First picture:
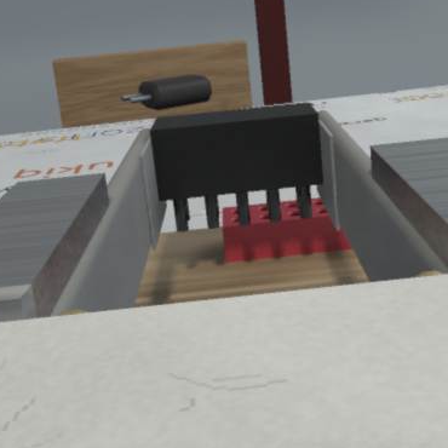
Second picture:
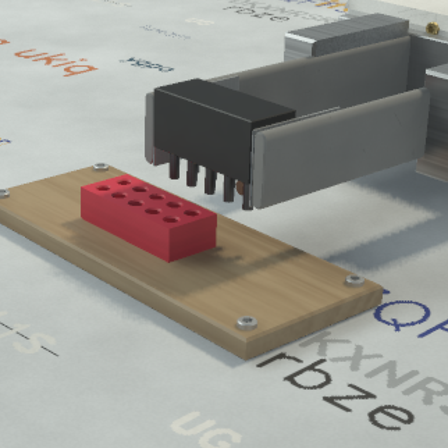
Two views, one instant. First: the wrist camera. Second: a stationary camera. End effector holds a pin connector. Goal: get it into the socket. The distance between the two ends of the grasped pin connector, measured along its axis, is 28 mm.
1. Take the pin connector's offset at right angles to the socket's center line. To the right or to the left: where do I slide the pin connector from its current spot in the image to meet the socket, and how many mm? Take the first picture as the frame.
To the right, 14.1 mm
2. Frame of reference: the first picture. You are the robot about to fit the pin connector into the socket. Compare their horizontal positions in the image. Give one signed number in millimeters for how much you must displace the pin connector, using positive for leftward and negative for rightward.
-14.1 mm
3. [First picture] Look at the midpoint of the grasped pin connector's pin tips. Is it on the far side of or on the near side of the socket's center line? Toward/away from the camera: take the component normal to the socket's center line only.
near side
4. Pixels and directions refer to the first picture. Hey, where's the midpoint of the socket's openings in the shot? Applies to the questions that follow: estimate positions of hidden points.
(294, 209)
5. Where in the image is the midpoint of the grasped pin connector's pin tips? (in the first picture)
(244, 218)
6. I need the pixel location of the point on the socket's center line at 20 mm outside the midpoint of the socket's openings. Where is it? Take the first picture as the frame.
(289, 141)
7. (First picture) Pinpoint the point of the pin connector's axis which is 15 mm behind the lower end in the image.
(238, 163)
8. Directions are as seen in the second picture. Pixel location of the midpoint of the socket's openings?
(146, 199)
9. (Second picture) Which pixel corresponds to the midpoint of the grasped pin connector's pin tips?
(220, 189)
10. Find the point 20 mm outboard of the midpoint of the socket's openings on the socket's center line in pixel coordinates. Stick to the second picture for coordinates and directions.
(147, 135)
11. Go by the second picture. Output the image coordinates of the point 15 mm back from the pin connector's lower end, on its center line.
(221, 141)
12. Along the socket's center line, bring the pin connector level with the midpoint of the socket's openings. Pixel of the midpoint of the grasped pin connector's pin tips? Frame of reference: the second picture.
(219, 202)
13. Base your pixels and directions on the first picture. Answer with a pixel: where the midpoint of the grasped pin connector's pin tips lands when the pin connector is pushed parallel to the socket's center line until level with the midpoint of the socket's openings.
(245, 232)
